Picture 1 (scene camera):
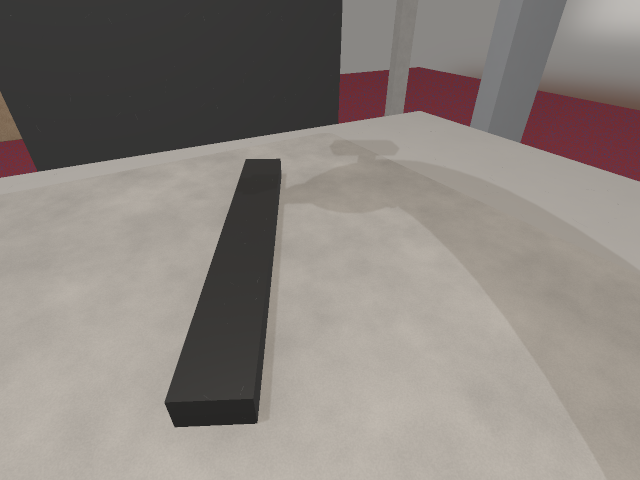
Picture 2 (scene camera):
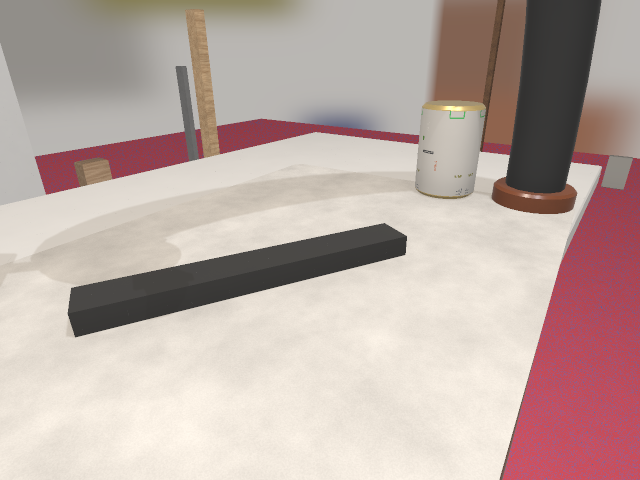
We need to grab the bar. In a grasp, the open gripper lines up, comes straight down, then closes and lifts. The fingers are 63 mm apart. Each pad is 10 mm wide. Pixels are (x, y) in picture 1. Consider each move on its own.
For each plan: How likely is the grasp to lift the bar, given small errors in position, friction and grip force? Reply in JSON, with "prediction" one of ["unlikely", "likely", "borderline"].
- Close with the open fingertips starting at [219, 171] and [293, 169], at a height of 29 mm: {"prediction": "unlikely"}
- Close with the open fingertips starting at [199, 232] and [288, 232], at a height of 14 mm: {"prediction": "likely"}
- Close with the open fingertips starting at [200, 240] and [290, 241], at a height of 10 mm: {"prediction": "likely"}
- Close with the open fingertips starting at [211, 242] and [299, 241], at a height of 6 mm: {"prediction": "likely"}
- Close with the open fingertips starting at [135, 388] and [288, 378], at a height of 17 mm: {"prediction": "borderline"}
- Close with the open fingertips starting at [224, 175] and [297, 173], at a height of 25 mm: {"prediction": "unlikely"}
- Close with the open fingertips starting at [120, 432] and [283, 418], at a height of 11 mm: {"prediction": "unlikely"}
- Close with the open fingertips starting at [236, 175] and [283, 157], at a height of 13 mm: {"prediction": "unlikely"}
